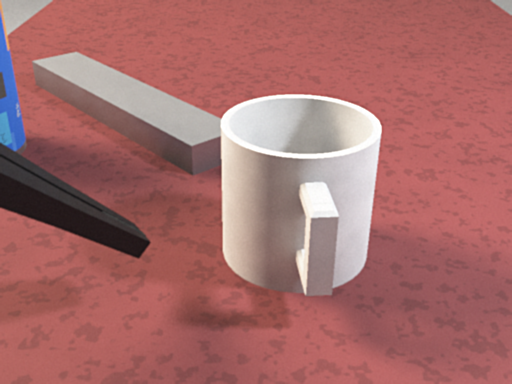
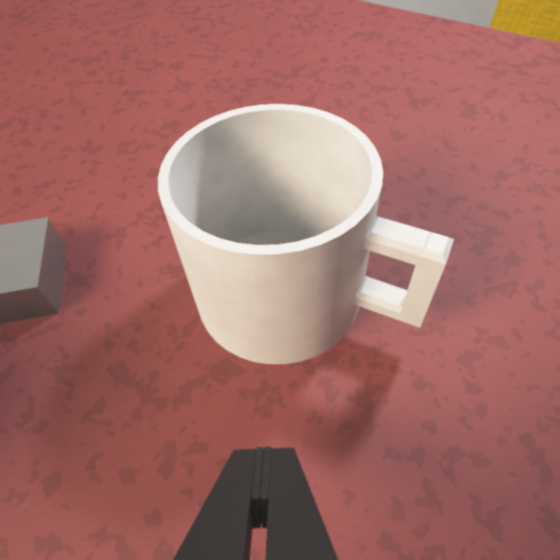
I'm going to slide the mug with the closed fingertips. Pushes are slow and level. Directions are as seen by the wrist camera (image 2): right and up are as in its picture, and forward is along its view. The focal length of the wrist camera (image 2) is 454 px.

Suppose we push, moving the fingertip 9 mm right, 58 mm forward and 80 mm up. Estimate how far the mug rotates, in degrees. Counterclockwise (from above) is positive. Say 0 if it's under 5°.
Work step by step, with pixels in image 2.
The push goes from (264, 459) to (289, 229).
In image 2, it goes mostly up.
The center of mass is at (287, 252).
The push's line passes through the center of mass.
Pushing up, through the center of mass, slides it with almost no turn.
Answer: 0

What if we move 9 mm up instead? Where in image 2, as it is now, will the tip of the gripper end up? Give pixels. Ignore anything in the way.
(264, 430)
